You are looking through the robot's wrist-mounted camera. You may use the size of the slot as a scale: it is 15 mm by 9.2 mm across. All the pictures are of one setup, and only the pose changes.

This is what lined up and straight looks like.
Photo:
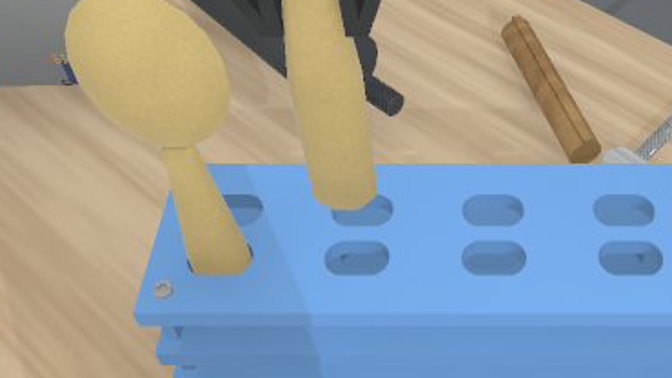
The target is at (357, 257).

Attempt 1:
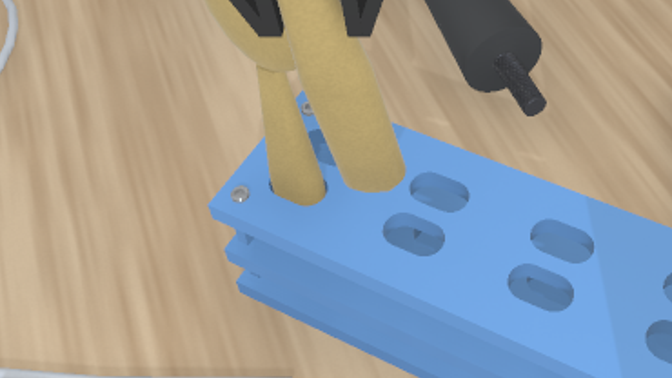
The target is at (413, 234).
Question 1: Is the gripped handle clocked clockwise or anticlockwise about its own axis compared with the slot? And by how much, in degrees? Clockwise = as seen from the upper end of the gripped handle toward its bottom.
anticlockwise, 25 degrees
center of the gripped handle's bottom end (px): (378, 182)
